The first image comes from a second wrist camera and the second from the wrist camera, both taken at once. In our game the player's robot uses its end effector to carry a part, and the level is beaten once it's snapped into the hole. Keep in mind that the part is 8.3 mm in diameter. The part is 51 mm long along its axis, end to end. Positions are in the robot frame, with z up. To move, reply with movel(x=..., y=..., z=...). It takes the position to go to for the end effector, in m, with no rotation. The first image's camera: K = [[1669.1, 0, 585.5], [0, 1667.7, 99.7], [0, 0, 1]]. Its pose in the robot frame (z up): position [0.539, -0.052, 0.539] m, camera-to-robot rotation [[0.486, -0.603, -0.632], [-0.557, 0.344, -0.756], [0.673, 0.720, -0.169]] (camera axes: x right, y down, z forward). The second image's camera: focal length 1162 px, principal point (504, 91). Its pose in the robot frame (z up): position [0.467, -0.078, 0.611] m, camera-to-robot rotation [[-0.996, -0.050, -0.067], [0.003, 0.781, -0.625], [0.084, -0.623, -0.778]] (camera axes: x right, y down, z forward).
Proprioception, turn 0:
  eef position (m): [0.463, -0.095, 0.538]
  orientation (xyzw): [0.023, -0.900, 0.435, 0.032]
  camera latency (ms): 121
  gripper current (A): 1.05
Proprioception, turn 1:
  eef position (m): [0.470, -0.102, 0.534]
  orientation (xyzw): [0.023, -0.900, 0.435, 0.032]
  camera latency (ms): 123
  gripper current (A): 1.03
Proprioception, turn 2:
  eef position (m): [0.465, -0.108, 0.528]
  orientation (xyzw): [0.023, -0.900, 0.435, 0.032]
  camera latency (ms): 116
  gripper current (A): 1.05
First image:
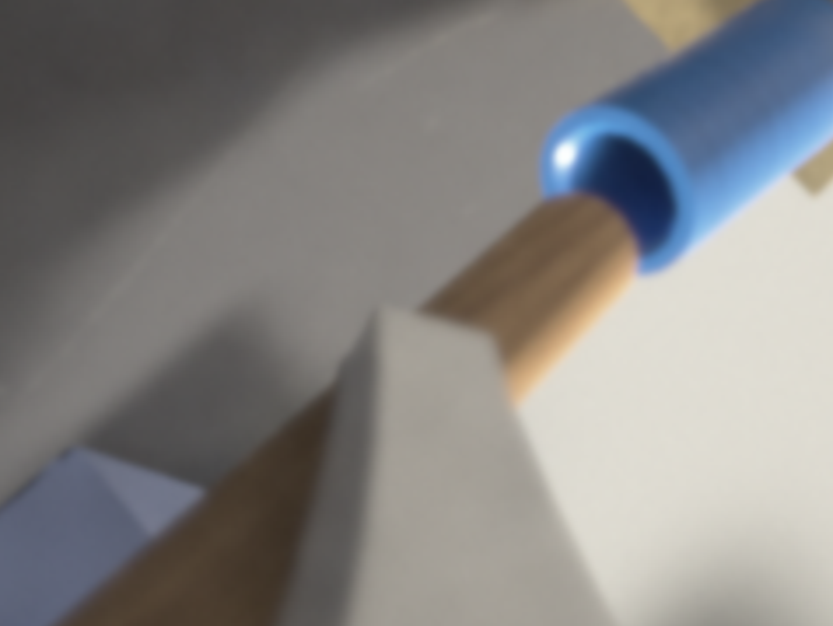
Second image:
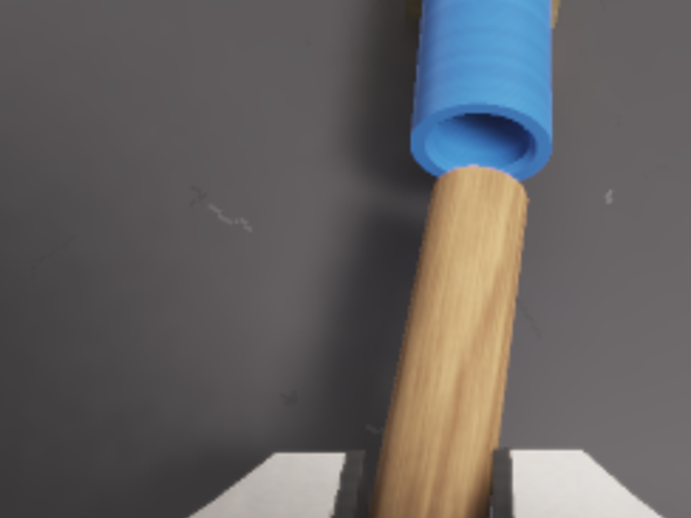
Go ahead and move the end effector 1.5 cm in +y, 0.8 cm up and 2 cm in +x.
movel(x=0.485, y=-0.093, z=0.536)

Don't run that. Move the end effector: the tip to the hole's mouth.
movel(x=0.465, y=-0.115, z=0.526)
